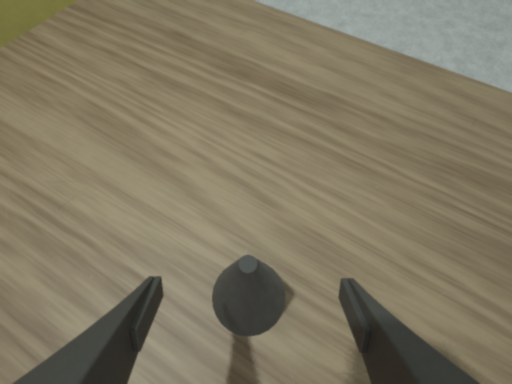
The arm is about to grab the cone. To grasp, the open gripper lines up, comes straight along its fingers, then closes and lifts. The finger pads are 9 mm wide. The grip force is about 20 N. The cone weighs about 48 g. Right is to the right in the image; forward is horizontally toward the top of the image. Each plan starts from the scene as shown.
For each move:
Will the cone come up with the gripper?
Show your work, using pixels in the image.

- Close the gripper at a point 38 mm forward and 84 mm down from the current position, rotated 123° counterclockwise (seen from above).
Open fingertips: [228, 216] and [279, 295]
Their height above the table: 5 mm
Way in: a finger hits the cone at [282, 293].
Answer: No

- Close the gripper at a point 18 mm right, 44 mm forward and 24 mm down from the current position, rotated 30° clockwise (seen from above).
Open fingertips: [233, 178] and [345, 237]
Their height above the table: 66 mm
Way in: clear.
Between the pads: nothing. They close 9 mm to the side of it.
Answer: No

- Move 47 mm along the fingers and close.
Open fingertips: [189, 225] and [314, 226]
Their height above the table: 59 mm
Way in: clear.
The fingers overlap it by 31 mm from their tips.
Width at the pads: 7 mm
Once gripped, the pads press on it about 20° from head-on.
Weight: about 48 g
Center of mass: [248, 288]
The pads can hold that.
Answer: Yes

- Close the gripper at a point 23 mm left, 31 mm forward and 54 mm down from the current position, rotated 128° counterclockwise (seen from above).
Open fingertips: [181, 209] and [244, 296]
Their height above the table: 35 mm
Way in: a finger hits the cone at [267, 273].
Answer: No

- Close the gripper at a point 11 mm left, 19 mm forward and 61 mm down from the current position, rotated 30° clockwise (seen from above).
Open fingertips: [187, 246] and [281, 304]
Their height above the table: 28 mm
Way in: clear.
The fingers overlap it by 21 mm from their tips.
Width at the pads: 33 mm
Once gripped, the pads press on it about 15° from head-on.
Weight: about 48 g
Center of mass: [248, 288]
The pads can hold that.
Answer: Yes

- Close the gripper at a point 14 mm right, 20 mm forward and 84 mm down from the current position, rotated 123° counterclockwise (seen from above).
Open fingertips: [246, 241] and [303, 327]
Their height above the table: 5 mm
Way in: clear.
The fingers overlap it by 7 mm from their tips.
They meet a corner or a slope.
That's too steep for friction to hold.
Answer: No
